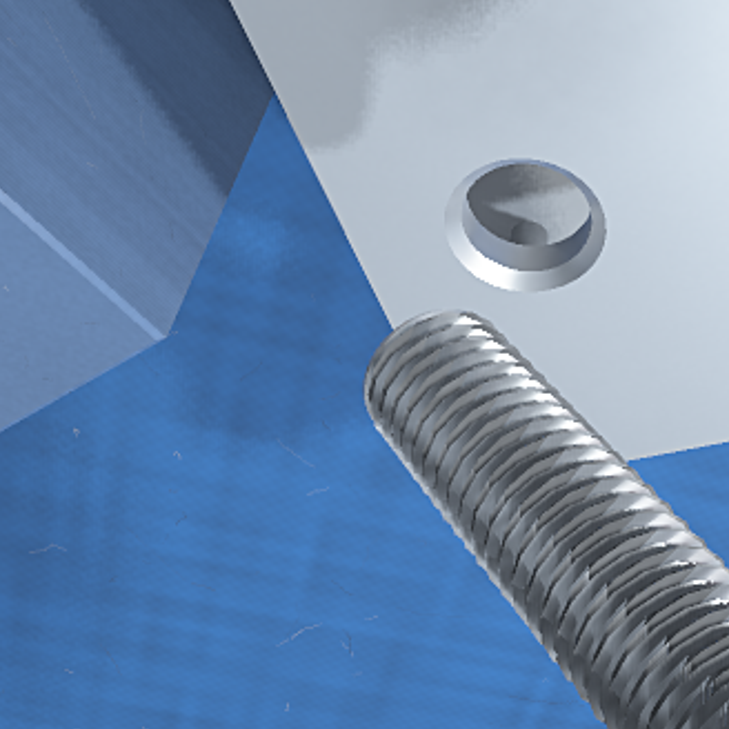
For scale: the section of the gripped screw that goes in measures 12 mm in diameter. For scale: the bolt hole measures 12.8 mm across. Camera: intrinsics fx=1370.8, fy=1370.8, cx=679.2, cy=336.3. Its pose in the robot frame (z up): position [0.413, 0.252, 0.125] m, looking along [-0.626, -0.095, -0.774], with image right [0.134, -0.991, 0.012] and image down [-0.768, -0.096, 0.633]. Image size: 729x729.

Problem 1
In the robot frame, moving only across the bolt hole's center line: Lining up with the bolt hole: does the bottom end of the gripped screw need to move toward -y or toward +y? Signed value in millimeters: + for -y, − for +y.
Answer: 5.4
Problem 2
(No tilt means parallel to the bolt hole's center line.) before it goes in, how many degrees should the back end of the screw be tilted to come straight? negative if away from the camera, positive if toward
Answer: -13°
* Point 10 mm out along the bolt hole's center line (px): (517, 290)
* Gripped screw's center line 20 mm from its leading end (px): (556, 516)
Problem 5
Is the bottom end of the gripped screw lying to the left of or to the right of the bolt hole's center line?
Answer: Left
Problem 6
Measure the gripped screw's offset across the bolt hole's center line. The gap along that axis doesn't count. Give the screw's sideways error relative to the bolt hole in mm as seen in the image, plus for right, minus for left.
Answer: -5.9 mm
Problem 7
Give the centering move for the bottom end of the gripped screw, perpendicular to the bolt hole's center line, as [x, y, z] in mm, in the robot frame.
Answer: [-6.1, -5.4, 0.0]
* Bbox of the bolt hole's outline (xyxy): [459, 172, 590, 279]
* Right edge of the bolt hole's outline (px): (590, 238)
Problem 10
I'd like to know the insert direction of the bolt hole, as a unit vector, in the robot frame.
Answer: [0.00, 0.00, -1.00]
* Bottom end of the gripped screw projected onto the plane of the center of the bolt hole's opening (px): (471, 168)
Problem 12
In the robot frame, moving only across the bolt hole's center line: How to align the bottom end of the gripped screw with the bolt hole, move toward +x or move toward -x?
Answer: -x
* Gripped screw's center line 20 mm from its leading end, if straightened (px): (393, 570)
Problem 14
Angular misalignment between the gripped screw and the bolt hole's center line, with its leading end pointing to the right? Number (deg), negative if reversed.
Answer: -30
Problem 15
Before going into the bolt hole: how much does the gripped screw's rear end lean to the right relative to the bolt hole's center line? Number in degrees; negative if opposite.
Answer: 30
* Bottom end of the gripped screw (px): (432, 372)
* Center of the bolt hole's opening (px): (525, 227)
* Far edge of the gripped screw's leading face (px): (430, 434)
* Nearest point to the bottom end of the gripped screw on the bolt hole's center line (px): (498, 435)
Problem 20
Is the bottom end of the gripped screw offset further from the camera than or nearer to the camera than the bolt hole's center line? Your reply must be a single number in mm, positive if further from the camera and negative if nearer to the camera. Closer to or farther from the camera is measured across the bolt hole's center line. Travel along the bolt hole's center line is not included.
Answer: -5.6
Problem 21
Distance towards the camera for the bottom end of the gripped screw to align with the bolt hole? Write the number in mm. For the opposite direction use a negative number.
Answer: -5.6
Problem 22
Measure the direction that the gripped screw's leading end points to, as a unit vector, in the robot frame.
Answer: [-0.15, 0.52, -0.84]
